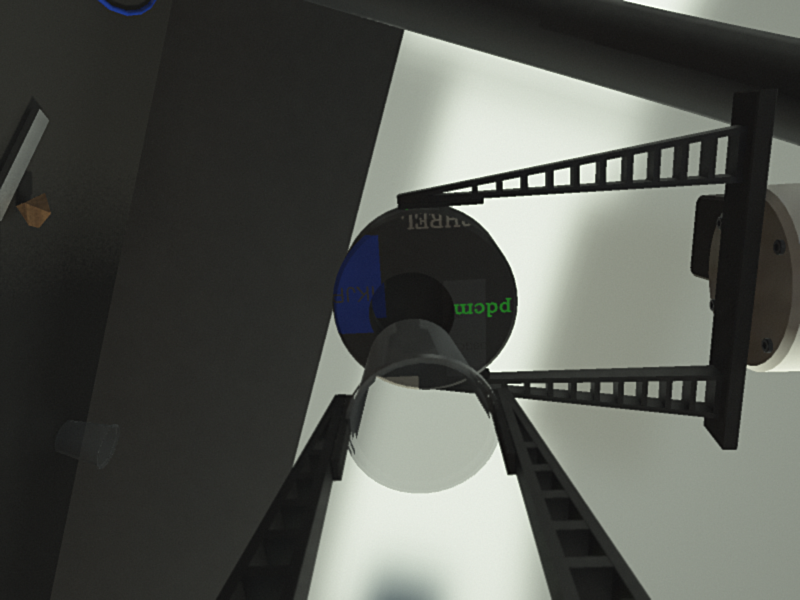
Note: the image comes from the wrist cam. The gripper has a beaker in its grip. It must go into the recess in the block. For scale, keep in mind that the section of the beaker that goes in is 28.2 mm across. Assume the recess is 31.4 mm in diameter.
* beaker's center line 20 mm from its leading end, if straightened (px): [412, 387]
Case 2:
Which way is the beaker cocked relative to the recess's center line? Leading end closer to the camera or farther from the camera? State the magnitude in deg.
2° closer
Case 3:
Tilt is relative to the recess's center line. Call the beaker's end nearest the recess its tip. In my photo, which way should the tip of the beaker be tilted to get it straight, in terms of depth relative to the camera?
Away from the camera
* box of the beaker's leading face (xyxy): [369, 318, 456, 398]
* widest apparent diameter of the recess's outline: 86 px
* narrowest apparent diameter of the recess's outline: 81 px
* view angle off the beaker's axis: 26°
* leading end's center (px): [412, 359]
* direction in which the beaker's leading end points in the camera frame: [-0.04, -0.34, 0.94]
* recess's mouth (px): [411, 314]
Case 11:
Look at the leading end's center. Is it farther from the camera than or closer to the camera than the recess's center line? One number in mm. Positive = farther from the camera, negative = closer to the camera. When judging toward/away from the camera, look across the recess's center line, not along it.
5.8
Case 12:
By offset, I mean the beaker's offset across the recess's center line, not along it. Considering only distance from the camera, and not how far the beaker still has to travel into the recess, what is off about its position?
It is too far from the camera
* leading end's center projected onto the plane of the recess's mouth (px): [412, 328]
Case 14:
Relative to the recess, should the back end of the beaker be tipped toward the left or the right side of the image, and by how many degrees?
Toward the left side, 4 degrees
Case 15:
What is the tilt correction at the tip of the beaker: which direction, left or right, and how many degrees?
Right, 4°
